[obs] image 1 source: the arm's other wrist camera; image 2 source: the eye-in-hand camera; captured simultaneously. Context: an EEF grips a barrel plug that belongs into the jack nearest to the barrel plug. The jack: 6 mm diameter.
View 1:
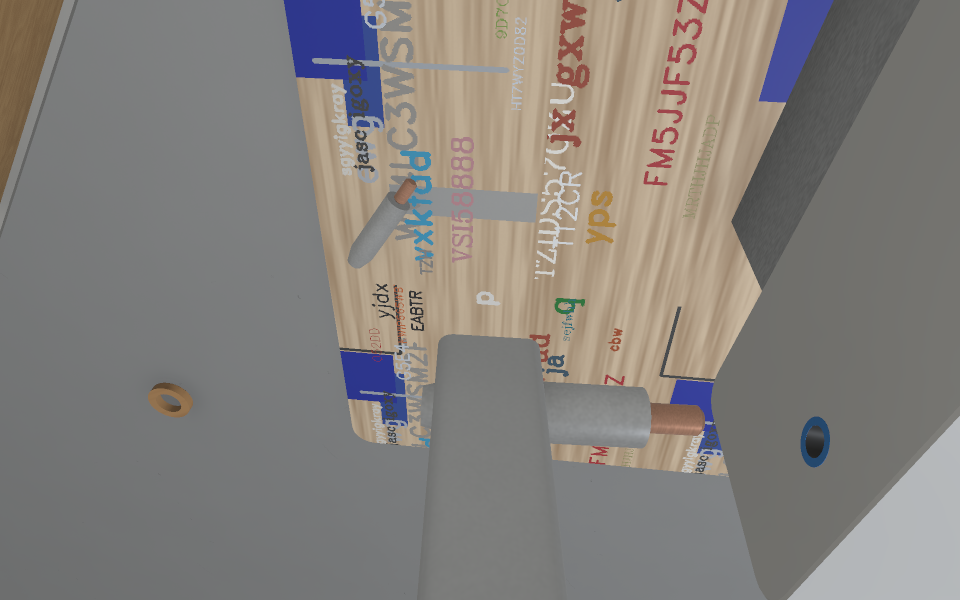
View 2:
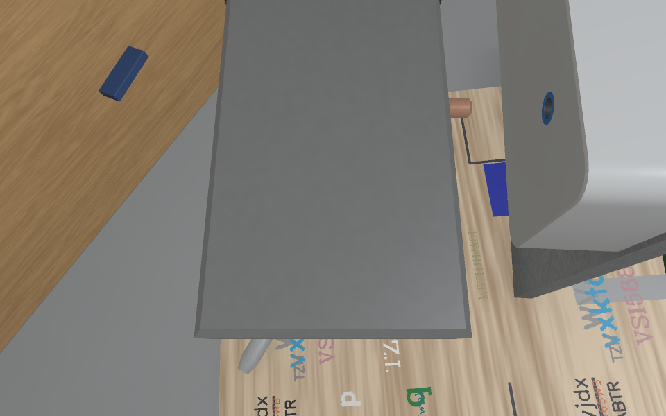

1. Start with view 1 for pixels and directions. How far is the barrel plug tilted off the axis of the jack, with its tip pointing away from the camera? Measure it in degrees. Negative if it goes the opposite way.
1
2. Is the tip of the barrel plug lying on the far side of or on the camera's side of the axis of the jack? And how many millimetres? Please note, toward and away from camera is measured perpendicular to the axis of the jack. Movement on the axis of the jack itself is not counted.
0.0 mm
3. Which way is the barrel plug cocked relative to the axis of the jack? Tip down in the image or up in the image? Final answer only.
up
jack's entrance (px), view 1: (814, 441)
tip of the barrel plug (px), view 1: (700, 420)
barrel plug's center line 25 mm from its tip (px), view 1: (564, 413)
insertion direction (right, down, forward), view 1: [0.98, 0.18, 0.01]
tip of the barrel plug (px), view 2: (470, 108)
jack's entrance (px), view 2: (547, 108)
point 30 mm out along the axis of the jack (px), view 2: (438, 107)
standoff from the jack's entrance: 21.2 mm
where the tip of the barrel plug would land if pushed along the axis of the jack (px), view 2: (547, 108)
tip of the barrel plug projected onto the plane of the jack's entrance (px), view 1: (814, 441)
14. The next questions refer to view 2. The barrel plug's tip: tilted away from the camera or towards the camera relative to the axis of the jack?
away
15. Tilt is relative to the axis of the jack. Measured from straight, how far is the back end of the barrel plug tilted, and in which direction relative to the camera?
7°, toward the camera
